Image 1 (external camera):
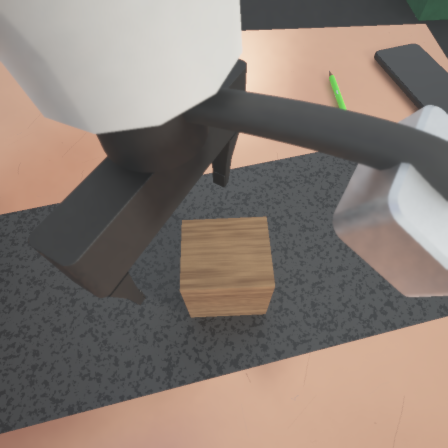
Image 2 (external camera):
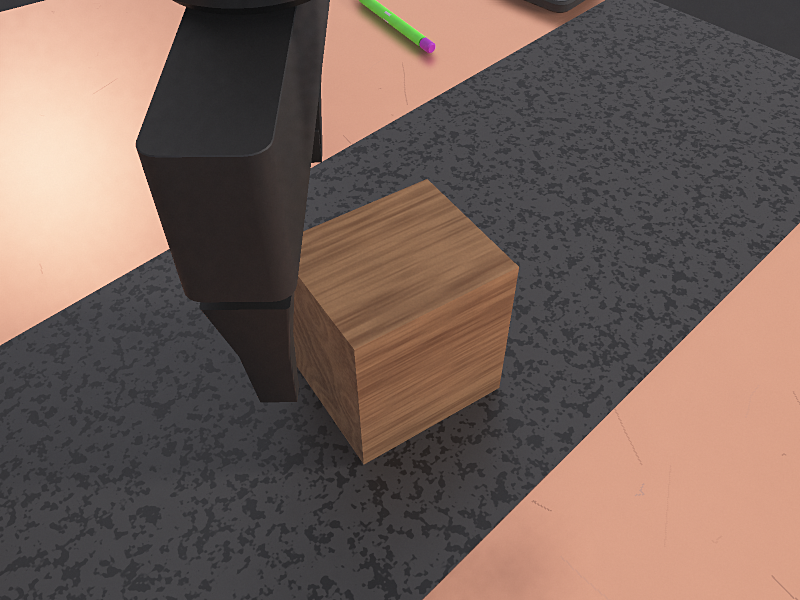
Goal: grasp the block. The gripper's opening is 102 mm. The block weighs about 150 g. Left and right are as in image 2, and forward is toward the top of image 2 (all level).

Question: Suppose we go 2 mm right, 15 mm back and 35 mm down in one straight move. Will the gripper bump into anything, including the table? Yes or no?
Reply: No
